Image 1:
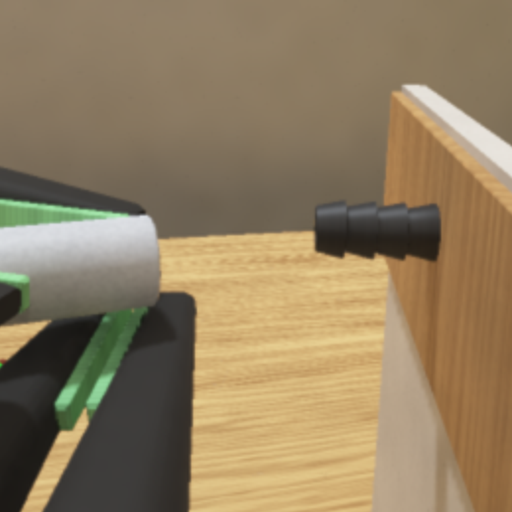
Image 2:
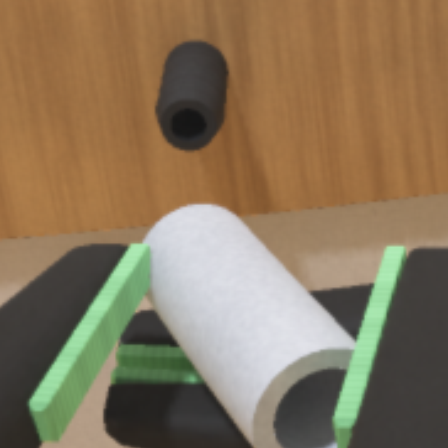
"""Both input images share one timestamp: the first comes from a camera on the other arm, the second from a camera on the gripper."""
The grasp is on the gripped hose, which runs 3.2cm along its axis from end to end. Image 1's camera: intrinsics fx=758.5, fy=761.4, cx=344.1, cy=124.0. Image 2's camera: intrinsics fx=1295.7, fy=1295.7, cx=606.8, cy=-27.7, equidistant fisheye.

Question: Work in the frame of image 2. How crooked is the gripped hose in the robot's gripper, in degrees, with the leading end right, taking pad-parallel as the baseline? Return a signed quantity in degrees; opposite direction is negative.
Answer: -37

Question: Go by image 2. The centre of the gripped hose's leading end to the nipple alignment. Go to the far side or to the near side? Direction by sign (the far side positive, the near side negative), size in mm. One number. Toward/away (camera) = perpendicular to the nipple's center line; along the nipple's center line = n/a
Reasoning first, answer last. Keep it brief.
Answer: Image 2: leading end at (194, 260), nipple at (188, 125)
Image 1: leading end at (151, 260), nipple at (315, 228)
Let g be the gap along the axis, d the offset away from image 2's camera, and s the offset to the right in image 2
s ≈ 2.4 mm
In image 2 it looks 14.0 mm out along the axis: 0.4 g + 0.92 d - 0.02 s = 14.0
In image 1 it looks 23.8 mm out along the axis: 1.0 g + 0.03 d - 0.04 s = 23.8
Solving: g = 23.7 mm, d = 4.9 mm
Final answer: -4.9

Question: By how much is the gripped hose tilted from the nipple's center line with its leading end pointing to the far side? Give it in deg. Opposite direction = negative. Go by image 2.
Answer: +5

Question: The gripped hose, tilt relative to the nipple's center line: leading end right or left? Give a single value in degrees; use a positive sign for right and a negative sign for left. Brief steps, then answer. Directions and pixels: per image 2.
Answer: Leading end at (194, 260)
30 mm back along its center line: (313, 403)
If it were straight, that would be at (182, 430)
The difference has a component of 129.1 px right
At about 11.58 px/mm, that's 129.1 / 11.58 = 11.1 mm
Its rear end leans asin(11.1 / 30) = 22° that way, so its leading end points left
Final answer: -22

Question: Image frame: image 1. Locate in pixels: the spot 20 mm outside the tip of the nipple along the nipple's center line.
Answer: (179, 223)

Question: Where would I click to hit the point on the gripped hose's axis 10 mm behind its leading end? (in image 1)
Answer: (79, 268)

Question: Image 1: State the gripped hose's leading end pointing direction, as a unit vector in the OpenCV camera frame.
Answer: [0.89, -0.03, 0.45]

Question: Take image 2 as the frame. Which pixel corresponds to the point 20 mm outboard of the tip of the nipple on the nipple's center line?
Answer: (178, 200)

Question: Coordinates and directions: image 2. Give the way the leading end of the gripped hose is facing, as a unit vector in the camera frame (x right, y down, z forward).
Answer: [-0.59, -0.24, 0.77]

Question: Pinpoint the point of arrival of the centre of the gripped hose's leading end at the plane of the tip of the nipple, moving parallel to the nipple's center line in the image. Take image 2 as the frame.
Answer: (203, 164)

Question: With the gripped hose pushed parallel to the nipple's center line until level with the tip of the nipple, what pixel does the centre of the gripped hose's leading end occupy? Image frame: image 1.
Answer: (313, 265)

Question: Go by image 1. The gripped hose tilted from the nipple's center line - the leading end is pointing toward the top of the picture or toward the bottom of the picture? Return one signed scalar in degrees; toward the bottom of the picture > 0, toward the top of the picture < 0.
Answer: -8

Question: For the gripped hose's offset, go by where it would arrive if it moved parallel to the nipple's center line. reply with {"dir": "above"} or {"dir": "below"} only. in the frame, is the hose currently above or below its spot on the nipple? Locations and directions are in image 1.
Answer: {"dir": "below"}
